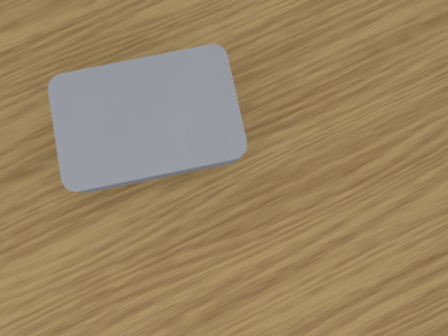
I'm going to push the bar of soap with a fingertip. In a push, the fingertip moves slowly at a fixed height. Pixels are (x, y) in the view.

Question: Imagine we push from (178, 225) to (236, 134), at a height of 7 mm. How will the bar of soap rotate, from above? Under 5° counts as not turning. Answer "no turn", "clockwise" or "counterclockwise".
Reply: counterclockwise
